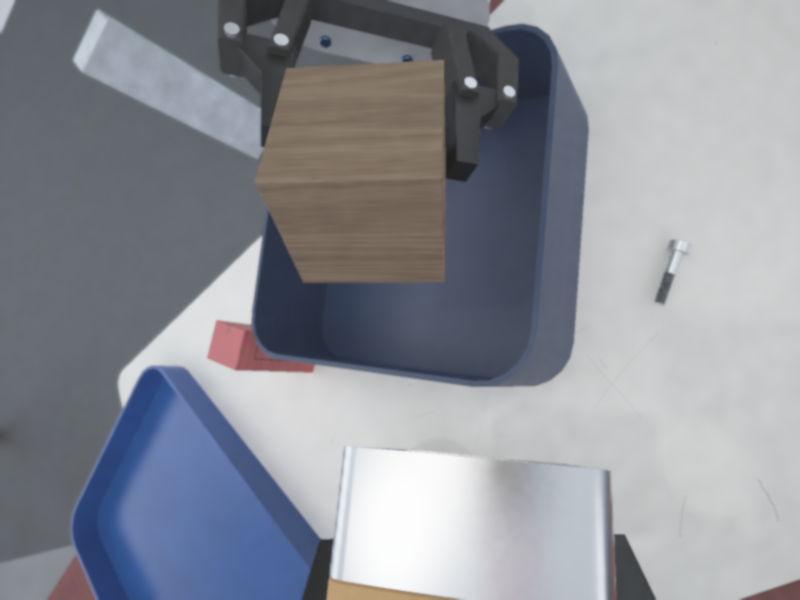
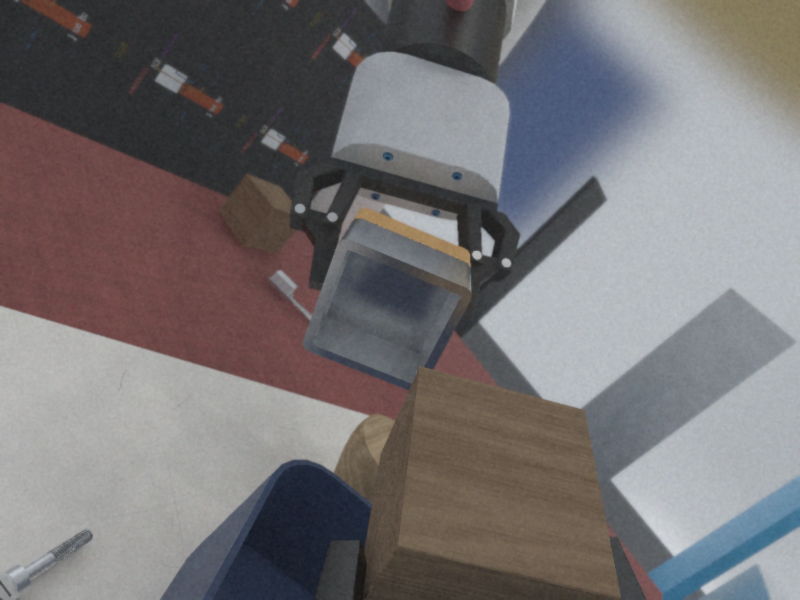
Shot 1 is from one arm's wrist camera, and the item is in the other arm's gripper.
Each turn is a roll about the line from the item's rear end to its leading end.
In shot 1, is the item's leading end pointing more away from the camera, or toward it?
Toward
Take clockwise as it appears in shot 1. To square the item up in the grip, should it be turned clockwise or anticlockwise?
Clockwise
